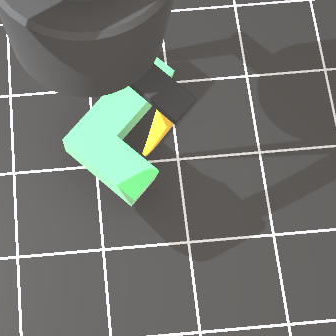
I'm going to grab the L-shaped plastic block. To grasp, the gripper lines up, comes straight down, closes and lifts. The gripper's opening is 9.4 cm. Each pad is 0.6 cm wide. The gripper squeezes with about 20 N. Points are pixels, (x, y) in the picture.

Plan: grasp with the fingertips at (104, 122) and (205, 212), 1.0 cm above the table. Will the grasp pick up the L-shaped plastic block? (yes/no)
no
